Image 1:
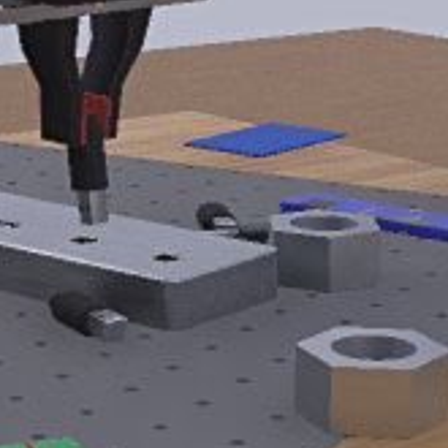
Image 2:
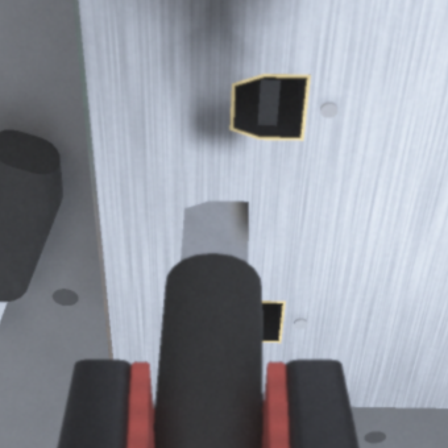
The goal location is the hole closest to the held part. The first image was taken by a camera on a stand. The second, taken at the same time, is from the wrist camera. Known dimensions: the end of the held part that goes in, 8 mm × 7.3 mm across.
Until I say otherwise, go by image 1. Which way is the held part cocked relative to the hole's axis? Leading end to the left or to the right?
Right

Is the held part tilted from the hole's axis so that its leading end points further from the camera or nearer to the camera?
Nearer

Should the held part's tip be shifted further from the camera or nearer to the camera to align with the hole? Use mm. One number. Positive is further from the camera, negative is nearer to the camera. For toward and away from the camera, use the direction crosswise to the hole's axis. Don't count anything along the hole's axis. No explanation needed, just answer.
11.0

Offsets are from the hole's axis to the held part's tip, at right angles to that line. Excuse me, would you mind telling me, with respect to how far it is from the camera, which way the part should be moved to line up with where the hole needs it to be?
Farther from the camera

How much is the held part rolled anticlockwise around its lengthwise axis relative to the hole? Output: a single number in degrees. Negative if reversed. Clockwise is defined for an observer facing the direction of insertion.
1
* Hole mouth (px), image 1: (83, 240)
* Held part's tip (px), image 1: (93, 223)
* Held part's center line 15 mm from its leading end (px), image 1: (89, 180)
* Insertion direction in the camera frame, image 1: [-0.01, 0.97, 0.22]
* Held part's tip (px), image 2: (216, 227)
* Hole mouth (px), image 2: (269, 107)
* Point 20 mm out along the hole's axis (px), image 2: (273, 236)
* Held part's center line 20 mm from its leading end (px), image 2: (211, 350)
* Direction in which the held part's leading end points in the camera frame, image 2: [0.03, -0.73, 0.68]
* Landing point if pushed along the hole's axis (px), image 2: (216, 174)
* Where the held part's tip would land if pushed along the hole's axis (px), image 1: (93, 248)
